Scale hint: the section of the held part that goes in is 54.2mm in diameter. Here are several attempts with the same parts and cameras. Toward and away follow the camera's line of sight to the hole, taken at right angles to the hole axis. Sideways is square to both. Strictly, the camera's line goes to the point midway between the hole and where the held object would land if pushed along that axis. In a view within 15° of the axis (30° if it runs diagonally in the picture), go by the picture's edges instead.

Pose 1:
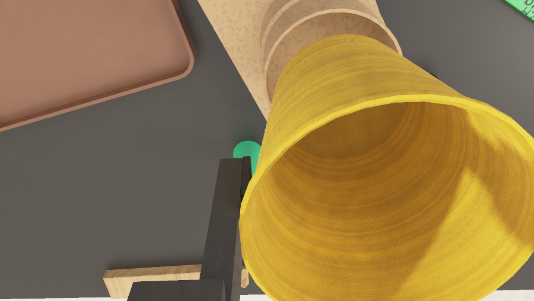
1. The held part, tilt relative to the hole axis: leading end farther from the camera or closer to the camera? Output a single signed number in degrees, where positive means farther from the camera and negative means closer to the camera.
0
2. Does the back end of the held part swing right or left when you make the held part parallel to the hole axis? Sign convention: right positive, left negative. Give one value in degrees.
0
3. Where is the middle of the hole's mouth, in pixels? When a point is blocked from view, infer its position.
(333, 81)
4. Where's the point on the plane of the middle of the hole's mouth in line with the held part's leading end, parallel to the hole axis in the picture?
(333, 81)
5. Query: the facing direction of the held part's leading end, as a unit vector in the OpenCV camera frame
[0.00, -0.52, 0.85]

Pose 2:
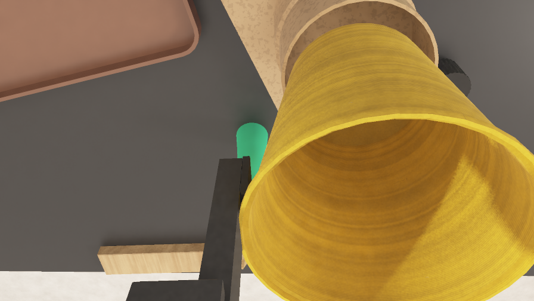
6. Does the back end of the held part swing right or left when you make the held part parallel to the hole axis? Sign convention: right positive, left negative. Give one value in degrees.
4
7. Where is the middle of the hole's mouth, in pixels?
(358, 76)
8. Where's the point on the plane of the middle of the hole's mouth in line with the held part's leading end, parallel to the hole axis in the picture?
(353, 82)
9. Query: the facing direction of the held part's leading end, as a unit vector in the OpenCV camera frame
[0.08, -0.60, 0.80]

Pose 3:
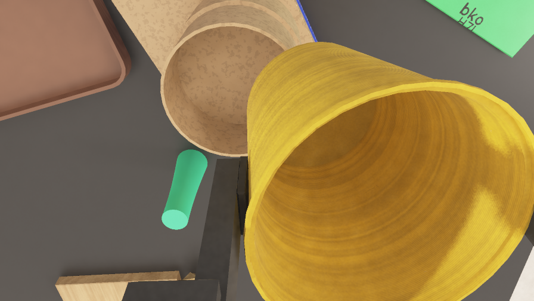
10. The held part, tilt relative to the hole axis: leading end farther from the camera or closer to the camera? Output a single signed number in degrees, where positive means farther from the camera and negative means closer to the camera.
4
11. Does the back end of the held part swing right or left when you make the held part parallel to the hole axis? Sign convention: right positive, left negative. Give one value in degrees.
-10
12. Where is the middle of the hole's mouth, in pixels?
(232, 96)
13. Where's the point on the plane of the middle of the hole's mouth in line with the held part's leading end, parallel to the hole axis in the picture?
(310, 95)
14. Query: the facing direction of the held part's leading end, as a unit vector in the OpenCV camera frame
[-0.16, -0.47, 0.87]
